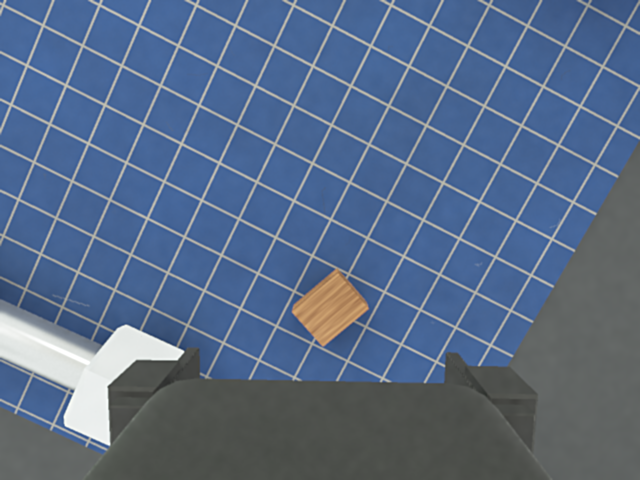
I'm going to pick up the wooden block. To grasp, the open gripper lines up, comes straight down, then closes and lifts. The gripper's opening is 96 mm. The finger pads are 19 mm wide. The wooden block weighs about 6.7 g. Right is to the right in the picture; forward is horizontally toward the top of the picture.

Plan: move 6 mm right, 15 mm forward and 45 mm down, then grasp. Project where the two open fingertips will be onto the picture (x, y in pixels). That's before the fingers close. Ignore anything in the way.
[237, 302] and [432, 306]

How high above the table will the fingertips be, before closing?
24 mm

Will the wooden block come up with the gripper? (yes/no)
no
